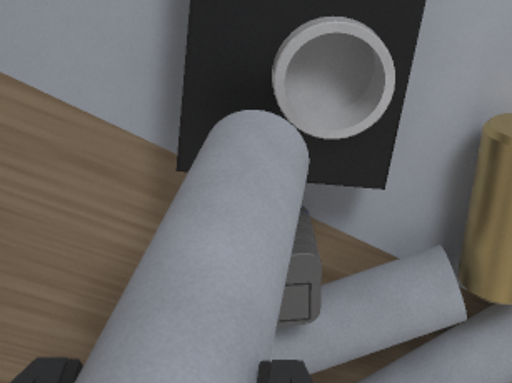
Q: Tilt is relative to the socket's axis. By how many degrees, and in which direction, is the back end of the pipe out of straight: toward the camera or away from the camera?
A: 2°, toward the camera

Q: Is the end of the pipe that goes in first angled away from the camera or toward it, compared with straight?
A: away

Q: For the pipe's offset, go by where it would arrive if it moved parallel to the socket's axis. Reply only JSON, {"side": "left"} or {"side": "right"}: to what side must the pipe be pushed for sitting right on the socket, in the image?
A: {"side": "right"}

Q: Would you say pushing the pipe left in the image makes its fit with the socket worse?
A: Yes

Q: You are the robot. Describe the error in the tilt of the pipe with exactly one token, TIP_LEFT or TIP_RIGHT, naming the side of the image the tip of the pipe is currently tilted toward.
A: TIP_RIGHT

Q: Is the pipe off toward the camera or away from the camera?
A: away from the camera
